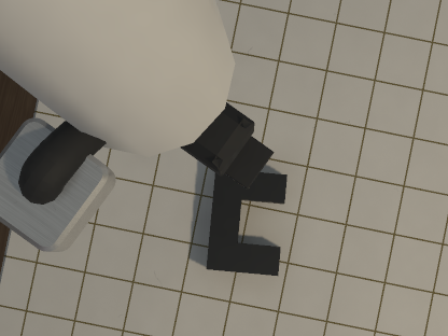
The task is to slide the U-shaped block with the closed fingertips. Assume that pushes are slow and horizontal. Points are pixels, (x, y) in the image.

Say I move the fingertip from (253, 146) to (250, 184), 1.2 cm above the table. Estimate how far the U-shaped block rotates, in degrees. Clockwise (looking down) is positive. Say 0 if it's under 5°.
0
